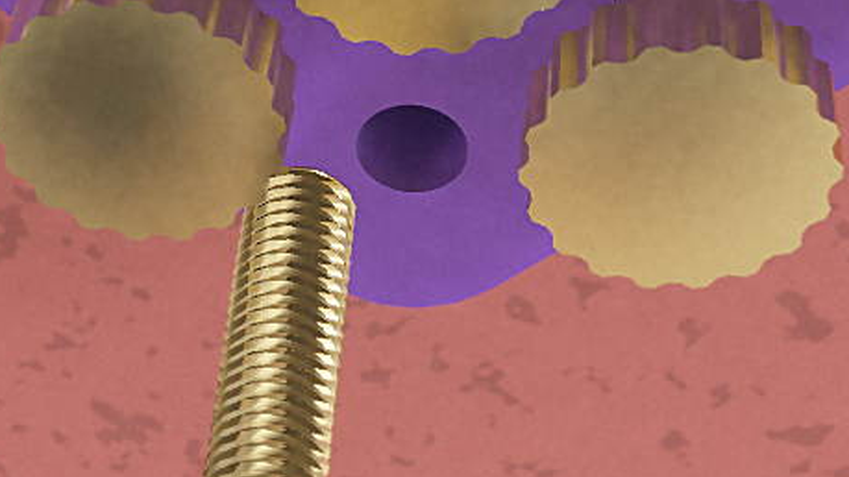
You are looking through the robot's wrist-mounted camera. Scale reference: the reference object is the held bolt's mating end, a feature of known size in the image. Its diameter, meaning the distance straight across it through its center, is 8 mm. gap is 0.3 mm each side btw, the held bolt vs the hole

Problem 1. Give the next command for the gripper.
Swing the held bolt's rear end 2 deg left and 3 deg towards the camera, pivoting on its leading end. Shift the held bolt 7 mm right and 2 mm away from the camera. Then push it straight in.
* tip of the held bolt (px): (300, 203)
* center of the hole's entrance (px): (411, 149)
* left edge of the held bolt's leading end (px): (247, 196)
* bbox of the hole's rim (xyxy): [356, 104, 468, 192]
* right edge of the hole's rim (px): (467, 157)
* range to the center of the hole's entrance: 14.4 cm
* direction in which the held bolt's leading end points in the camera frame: [0.11, -0.77, 0.63]
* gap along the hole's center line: 10 mm
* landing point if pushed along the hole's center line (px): (316, 115)
